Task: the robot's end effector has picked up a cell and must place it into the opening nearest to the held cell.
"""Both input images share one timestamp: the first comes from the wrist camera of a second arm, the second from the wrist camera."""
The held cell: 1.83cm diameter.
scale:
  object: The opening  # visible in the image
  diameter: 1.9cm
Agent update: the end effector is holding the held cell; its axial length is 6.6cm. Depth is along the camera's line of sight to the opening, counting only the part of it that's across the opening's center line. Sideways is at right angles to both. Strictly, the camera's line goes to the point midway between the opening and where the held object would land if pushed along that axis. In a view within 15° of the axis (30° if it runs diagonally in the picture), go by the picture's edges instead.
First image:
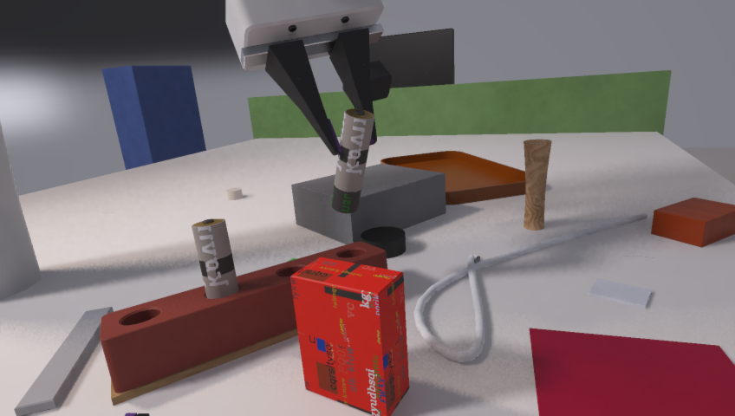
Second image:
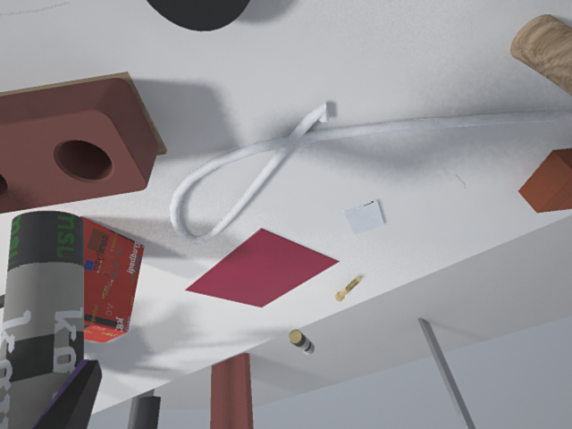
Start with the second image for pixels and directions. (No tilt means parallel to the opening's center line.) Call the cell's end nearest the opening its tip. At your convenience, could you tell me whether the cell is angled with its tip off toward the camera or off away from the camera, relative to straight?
Toward

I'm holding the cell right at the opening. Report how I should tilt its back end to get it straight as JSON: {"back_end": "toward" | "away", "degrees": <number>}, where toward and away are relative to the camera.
{"back_end": "toward", "degrees": 13}

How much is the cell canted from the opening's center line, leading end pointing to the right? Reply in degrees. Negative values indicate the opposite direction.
-21

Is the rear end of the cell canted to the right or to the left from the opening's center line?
right

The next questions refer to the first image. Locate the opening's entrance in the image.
(351, 252)

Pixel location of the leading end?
(344, 206)

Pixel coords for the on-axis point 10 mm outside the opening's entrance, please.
(349, 238)

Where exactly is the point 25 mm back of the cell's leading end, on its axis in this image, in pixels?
(350, 173)

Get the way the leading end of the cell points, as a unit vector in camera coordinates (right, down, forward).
[-0.16, 0.85, 0.50]

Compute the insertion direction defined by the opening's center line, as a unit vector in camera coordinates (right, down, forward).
[0.12, 0.97, 0.21]

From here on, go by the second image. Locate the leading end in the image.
(50, 221)

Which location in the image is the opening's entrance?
(84, 162)

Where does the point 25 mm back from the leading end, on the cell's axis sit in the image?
(46, 300)

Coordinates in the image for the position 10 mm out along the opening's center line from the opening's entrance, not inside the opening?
(75, 178)

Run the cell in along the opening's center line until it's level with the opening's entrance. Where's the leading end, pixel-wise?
(84, 162)

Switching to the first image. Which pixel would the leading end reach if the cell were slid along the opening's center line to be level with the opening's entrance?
(350, 252)
